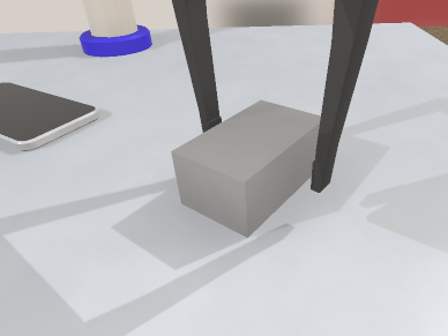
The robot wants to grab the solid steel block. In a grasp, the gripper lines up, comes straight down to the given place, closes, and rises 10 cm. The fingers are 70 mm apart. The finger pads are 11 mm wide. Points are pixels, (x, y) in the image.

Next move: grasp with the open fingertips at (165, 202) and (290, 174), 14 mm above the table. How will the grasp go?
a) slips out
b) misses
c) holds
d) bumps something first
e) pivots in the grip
d
